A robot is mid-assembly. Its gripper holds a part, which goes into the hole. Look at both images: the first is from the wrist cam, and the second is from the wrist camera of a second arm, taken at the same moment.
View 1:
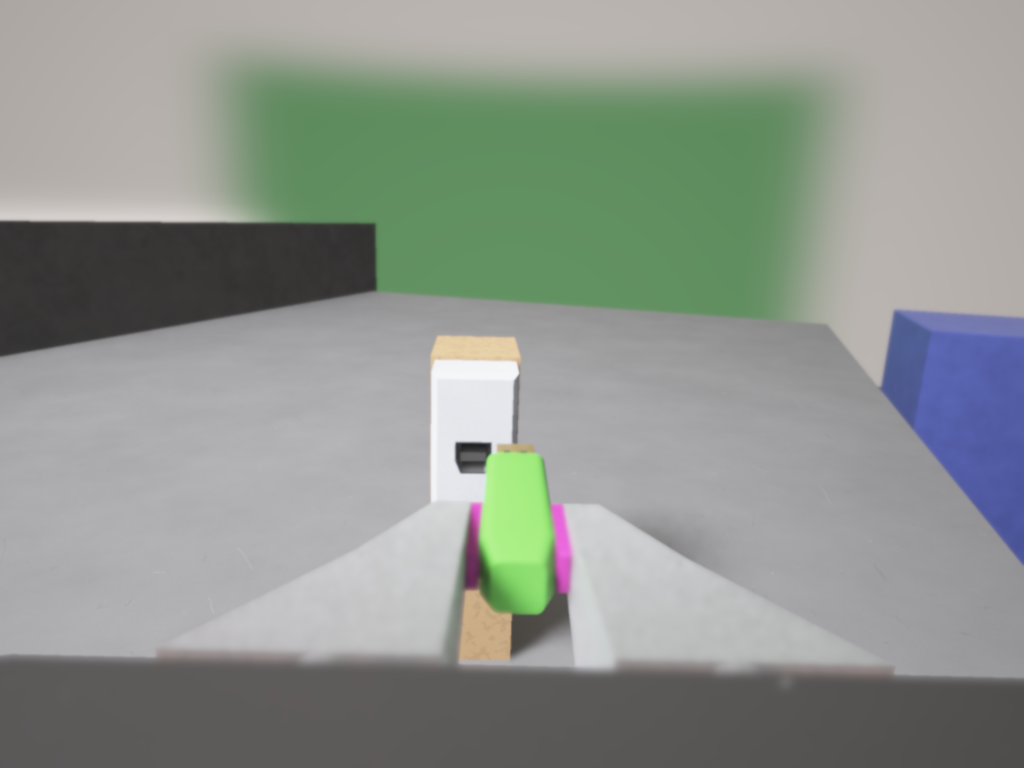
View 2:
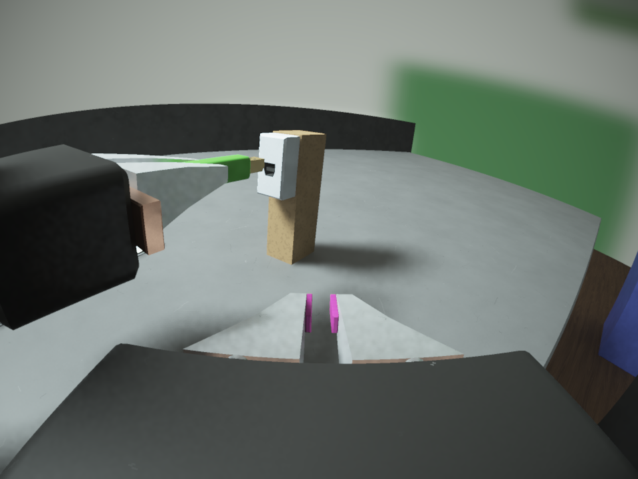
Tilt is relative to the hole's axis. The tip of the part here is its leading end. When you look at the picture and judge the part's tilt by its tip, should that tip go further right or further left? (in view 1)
The tip should go further left.
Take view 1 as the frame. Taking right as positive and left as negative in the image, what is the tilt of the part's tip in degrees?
2.4°
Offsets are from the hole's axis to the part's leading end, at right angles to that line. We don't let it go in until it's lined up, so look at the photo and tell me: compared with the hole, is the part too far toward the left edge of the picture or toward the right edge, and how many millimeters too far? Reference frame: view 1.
Toward the right edge, 9.6 mm
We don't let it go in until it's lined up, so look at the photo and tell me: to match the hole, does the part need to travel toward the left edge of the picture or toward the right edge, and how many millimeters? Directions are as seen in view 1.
Toward the left edge, 9.6 mm
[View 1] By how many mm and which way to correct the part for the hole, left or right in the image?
9.6 mm left
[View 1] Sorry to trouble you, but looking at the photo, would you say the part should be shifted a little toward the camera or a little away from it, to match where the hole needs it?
away
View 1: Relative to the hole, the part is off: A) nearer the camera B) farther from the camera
A
